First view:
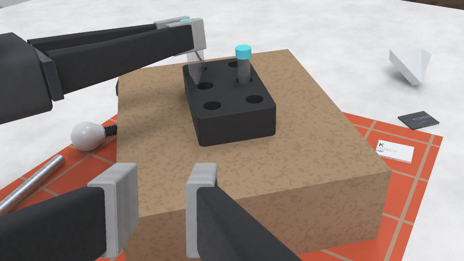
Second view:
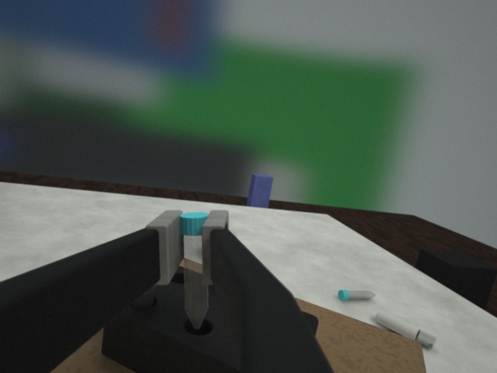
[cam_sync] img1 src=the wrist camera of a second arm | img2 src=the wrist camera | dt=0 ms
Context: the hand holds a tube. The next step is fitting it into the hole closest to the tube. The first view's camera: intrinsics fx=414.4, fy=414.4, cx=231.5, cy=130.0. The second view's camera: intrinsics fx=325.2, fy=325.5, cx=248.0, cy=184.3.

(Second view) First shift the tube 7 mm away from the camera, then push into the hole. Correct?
Not yet. Swing the tube's upper end 9° right and 4° toward the camera, pivoting on its bottom. Then make that move, and slide it straight in.
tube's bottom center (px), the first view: [197, 84]
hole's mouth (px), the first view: [205, 85]
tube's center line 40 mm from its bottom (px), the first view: [190, 31]
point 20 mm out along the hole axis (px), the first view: [203, 61]
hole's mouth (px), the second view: [198, 325]
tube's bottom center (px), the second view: [197, 327]
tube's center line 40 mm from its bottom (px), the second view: [195, 235]
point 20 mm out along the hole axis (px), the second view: [205, 284]
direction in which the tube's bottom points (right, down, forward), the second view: [0.00, 0.99, 0.12]
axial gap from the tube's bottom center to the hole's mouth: 4 mm
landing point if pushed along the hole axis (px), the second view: [195, 335]
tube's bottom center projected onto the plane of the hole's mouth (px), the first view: [197, 88]
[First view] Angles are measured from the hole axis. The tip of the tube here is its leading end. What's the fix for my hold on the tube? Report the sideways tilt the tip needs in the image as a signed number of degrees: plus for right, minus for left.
-2°
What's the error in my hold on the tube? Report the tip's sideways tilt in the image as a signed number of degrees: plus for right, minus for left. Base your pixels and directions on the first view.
2°
